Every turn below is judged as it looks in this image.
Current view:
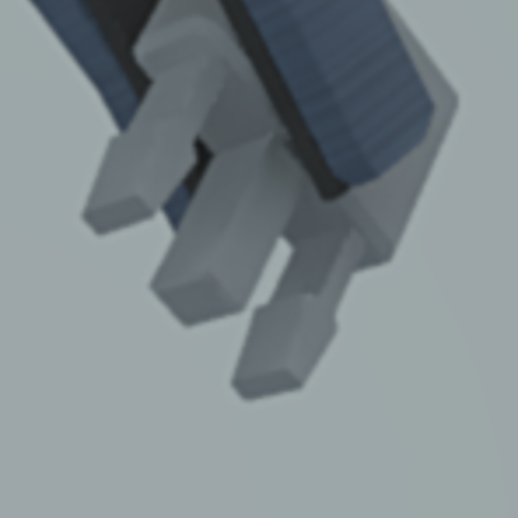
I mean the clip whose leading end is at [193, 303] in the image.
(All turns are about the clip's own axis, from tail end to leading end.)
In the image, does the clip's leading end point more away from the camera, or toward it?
Toward
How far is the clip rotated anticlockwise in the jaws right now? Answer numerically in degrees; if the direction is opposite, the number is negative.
-4
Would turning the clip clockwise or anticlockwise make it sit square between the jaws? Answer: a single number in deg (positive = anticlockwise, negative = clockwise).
4
